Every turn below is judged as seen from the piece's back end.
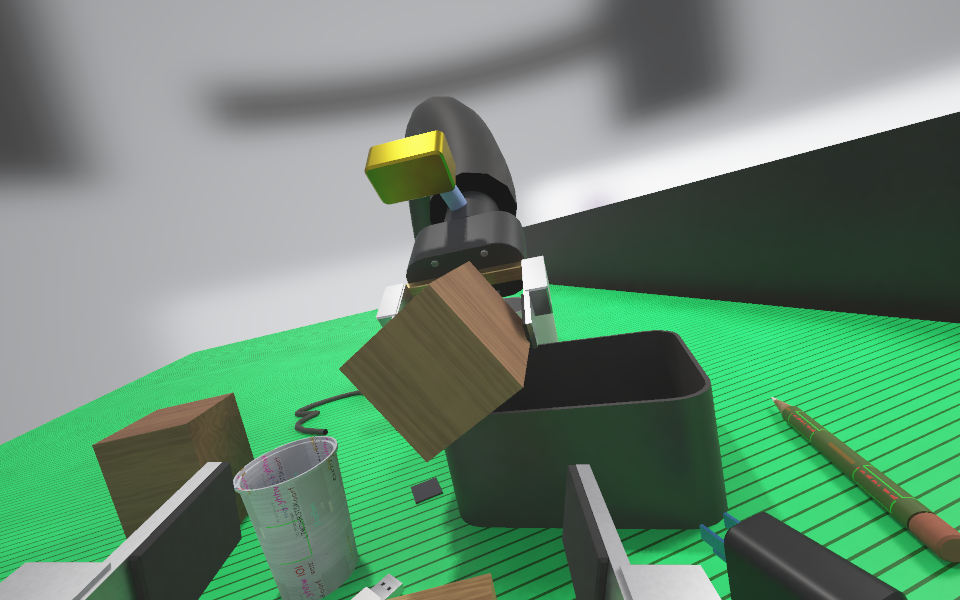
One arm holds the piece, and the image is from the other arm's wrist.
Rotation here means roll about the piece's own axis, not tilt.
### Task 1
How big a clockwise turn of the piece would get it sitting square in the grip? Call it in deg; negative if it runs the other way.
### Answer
-30.5
